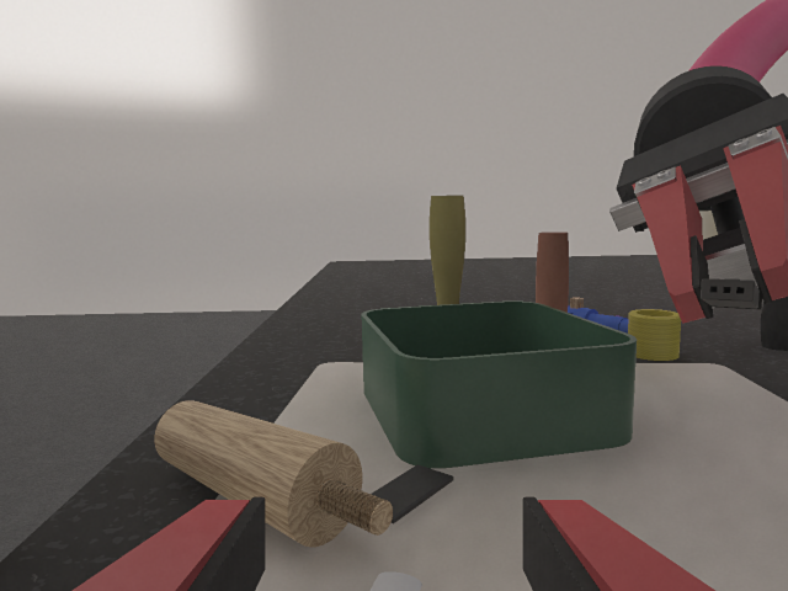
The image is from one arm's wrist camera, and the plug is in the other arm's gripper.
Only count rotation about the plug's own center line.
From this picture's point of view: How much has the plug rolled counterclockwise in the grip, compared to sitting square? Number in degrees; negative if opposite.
-20
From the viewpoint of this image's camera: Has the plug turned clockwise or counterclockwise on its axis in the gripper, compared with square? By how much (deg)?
20° clockwise
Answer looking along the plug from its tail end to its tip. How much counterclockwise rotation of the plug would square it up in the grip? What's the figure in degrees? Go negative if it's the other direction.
-20
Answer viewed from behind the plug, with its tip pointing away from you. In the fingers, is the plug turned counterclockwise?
Yes
